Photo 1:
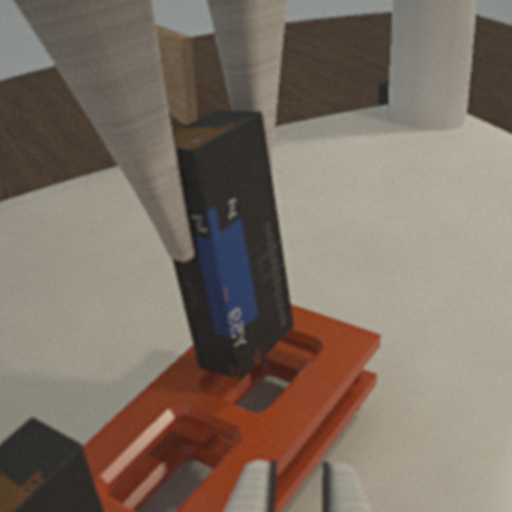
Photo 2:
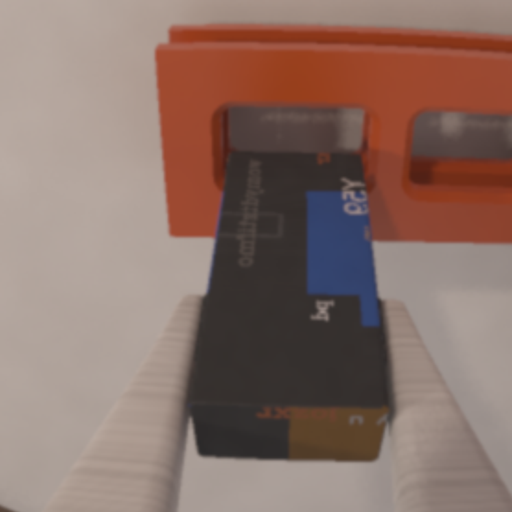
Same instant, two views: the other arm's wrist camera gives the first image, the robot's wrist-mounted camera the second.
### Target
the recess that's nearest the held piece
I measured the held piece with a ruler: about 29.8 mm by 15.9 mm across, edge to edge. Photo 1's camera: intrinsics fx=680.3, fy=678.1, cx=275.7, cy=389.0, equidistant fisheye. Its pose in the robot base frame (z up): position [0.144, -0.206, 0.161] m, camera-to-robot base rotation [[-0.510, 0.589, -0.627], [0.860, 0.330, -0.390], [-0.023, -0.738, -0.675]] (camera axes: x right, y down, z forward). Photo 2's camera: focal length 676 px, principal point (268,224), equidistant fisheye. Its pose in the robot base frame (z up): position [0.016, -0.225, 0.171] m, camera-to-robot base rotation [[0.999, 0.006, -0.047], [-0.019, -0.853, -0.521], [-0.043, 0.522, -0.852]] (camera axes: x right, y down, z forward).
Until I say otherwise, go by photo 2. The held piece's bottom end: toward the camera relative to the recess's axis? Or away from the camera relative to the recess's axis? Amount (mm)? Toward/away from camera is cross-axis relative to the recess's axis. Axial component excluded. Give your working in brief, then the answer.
Photo 2: tip at (294,180), recess at (295,152)
Photo 1: tip at (247,346), recess at (262,364)
Let g be the gap along the axis, d the offset away from photo 2's camera, and s the offset to the right in photo 2
s ≈ 0.0 mm
In photo 2 it looks 6.6 mm out along the axis: 0.43 g + 0.9 d = 6.6
In photo 1 it looks 5.5 mm out along the axis: 0.76 g + 0.36 d - 0.53 s = 5.5
Solving: g = 4.9 mm, d = 5.0 mm
Final answer: away, 5.0 mm

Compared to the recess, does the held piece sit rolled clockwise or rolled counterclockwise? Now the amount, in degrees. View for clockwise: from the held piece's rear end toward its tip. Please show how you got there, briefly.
Across its tip, its midline runs from (229,179) to (360,182)
Matched to the recess, that would run from (229,179) to (360,182)
So it's rolled about 0°
Final answer: 0°

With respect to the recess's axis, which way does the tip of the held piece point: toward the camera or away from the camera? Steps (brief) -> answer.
If it were straight, the held piece would be seen about 28° from end-on
It's seen about 35° from end-on
Its rear end leans 35 - 28 = 7° away from the camera, so its tip points toward the camera
Final answer: toward
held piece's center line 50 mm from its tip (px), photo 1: (217,190)
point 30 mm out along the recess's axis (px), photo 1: (258,280)
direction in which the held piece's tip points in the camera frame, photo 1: [0.13, 0.78, 0.62]
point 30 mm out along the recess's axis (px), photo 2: (294,219)
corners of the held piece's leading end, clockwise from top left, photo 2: (228,150), (362,153), (357,210), (231,207)
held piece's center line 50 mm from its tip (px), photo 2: (290,350)
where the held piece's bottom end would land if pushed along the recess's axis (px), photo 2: (295,171)
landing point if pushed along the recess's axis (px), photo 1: (248,358)

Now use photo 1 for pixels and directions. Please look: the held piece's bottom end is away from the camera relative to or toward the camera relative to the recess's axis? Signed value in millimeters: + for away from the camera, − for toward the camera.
+2.9

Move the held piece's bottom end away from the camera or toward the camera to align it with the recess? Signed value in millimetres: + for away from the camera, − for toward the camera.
-2.9
